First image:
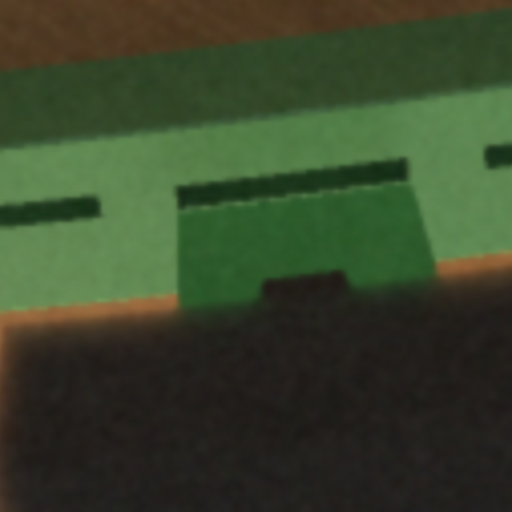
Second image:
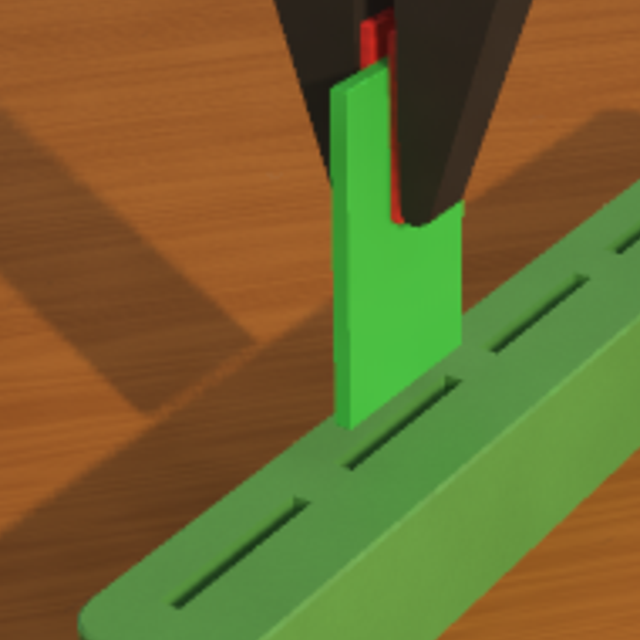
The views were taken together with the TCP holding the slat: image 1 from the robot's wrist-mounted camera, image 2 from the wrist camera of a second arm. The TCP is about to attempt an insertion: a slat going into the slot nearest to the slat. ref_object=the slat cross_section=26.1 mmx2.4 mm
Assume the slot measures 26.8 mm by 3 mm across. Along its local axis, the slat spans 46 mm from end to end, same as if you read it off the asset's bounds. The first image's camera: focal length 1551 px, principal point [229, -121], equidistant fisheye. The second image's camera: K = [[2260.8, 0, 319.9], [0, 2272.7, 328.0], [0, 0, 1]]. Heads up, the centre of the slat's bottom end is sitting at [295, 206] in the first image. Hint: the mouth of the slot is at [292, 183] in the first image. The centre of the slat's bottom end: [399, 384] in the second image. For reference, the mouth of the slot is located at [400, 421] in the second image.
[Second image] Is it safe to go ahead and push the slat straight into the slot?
Yes. It's lined up and straight, so guide it straight in.
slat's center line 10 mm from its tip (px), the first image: [302, 250]
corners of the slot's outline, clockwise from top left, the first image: [174, 186], [407, 157], [409, 180], [178, 209]
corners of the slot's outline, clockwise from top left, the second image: [332, 463], [444, 374], [463, 381], [352, 470]
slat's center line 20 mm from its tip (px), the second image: [399, 247]
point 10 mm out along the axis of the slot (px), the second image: [400, 355]
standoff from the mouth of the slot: 5.6 mm
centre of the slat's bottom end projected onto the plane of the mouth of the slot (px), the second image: [399, 421]
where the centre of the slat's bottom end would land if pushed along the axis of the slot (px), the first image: [292, 183]

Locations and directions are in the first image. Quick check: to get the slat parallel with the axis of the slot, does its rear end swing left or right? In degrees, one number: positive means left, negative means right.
0

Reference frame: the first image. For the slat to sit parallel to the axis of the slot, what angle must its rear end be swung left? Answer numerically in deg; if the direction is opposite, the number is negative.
0
